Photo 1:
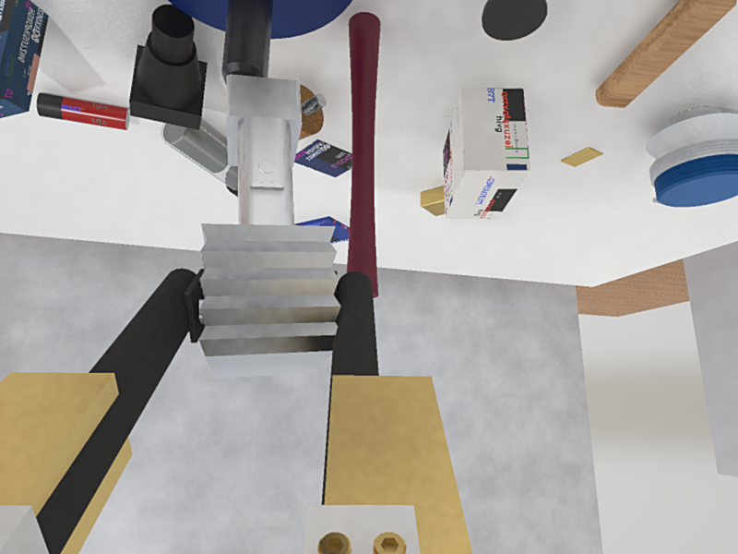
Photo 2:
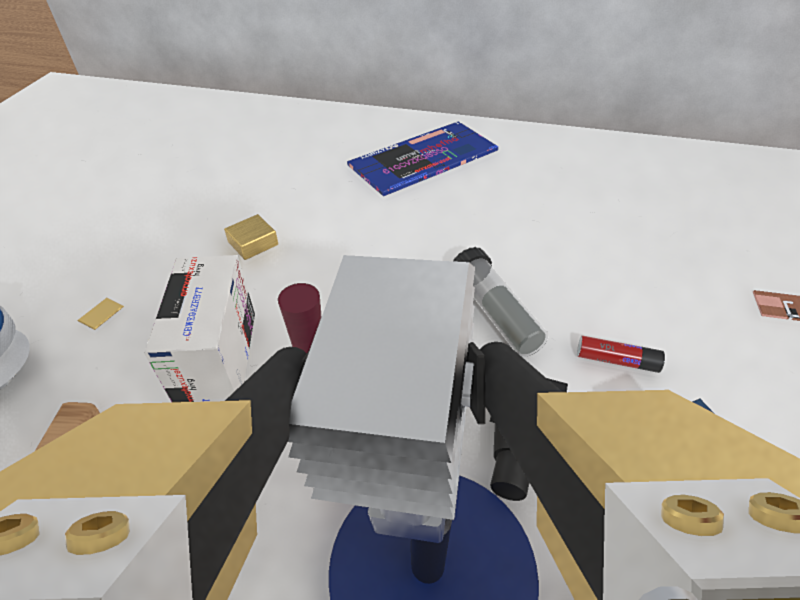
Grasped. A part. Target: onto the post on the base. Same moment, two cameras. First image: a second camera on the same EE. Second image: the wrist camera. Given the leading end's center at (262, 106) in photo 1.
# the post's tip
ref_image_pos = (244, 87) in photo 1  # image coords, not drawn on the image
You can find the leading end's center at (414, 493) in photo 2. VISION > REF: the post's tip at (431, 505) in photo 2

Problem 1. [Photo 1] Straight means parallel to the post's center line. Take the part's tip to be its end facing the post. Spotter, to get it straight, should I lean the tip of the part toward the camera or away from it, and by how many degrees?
Toward the camera, 3°
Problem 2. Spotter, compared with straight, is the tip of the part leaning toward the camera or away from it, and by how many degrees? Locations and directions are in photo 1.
Away from the camera, 3°
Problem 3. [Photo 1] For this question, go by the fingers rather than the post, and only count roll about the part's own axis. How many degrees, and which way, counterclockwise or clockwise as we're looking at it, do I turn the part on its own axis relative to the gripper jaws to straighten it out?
12 degrees counterclockwise
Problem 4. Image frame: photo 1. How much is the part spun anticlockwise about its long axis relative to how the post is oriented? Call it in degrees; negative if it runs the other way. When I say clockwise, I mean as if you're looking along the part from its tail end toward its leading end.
-12
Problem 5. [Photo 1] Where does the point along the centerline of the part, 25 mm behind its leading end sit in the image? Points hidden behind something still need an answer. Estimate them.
(263, 164)
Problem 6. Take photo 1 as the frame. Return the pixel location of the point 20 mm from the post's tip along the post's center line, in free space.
(240, 134)
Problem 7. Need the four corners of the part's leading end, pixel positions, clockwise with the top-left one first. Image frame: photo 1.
(226, 73), (300, 80), (291, 133), (228, 128)
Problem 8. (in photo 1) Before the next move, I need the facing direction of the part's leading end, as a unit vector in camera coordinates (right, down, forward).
[-0.08, -0.95, 0.29]
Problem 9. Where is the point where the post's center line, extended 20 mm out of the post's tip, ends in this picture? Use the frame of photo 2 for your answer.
(433, 482)
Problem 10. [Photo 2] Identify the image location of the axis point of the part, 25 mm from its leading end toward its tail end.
(409, 464)
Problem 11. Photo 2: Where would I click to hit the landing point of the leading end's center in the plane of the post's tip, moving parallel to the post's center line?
(414, 500)
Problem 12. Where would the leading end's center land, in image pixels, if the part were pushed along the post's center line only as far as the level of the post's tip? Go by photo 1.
(263, 91)
